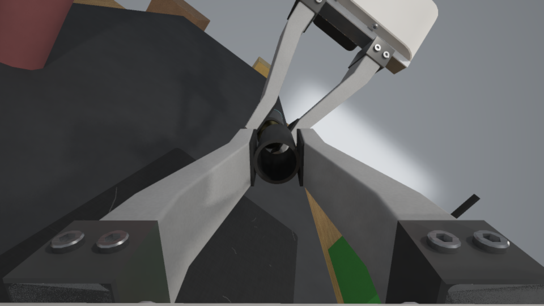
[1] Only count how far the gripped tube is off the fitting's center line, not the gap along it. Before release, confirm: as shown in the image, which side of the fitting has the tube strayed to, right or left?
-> Right
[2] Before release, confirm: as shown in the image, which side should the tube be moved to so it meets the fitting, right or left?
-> Left
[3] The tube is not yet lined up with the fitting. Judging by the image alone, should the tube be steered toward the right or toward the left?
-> Toward the left
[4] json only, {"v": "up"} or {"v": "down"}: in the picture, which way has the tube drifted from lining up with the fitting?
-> {"v": "down"}
